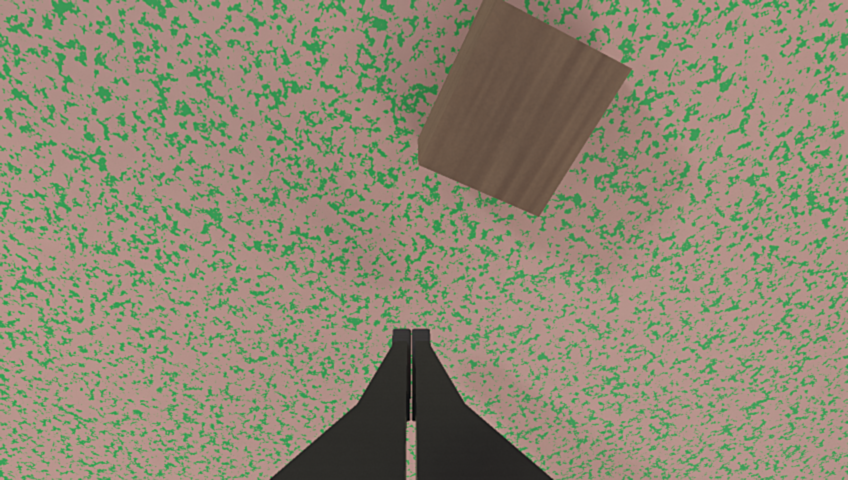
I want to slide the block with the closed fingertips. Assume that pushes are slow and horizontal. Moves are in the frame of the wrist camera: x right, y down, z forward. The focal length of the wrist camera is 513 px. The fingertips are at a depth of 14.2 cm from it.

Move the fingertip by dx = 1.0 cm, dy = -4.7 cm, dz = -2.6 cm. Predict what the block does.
It slides, and turns clockwise by about 15° (seen from above).
